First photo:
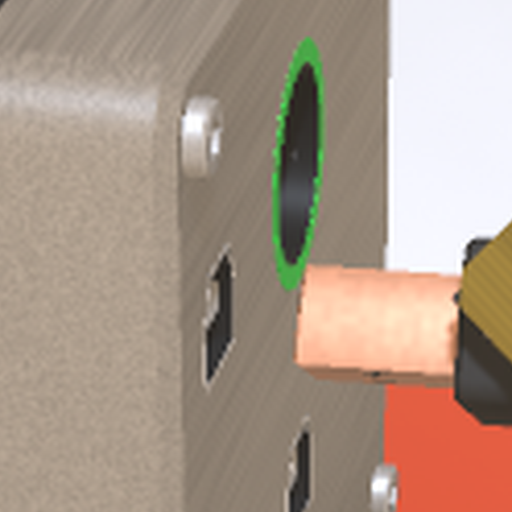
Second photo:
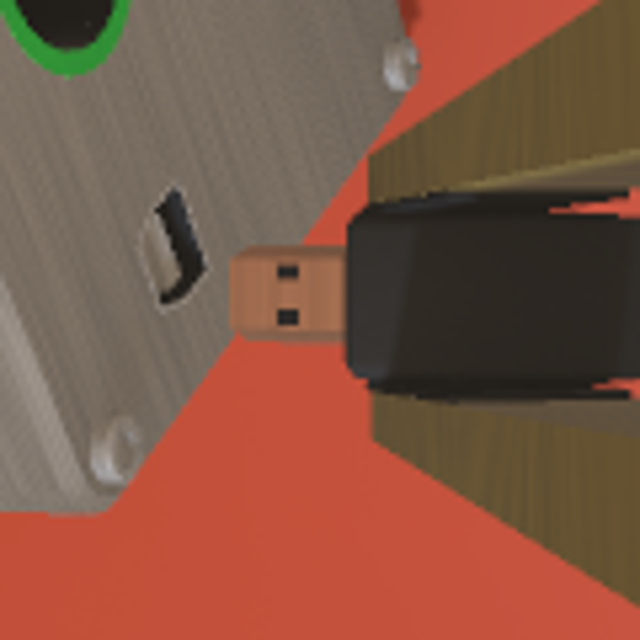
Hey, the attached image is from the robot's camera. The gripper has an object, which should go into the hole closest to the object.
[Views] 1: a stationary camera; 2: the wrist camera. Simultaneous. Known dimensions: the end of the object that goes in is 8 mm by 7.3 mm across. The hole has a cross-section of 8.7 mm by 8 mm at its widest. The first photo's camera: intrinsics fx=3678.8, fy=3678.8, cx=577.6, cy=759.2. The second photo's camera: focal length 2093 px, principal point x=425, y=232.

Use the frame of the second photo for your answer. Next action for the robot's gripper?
Twist the object 34 degrees counterclockwise, as seen from its back end. Move the object 3.7 mm up in the image. Then slide it straight in.

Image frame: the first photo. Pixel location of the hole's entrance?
x=219, y=313

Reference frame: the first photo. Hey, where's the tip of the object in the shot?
x=307, y=321

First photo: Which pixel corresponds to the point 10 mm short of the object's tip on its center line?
x=444, y=330

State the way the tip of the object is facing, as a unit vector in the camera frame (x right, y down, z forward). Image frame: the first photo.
[-0.99, -0.08, 0.12]

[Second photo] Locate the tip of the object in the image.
x=250, y=293

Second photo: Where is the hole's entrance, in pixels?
x=172, y=251

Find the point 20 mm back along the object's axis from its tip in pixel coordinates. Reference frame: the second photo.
x=468, y=296

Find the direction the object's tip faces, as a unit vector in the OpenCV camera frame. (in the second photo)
[-0.89, 0.00, 0.45]

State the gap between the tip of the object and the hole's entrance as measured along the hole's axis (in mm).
7.3

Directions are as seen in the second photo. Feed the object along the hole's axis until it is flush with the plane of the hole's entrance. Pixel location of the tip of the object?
x=175, y=294

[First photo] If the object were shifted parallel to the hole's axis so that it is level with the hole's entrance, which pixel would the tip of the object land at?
x=208, y=311
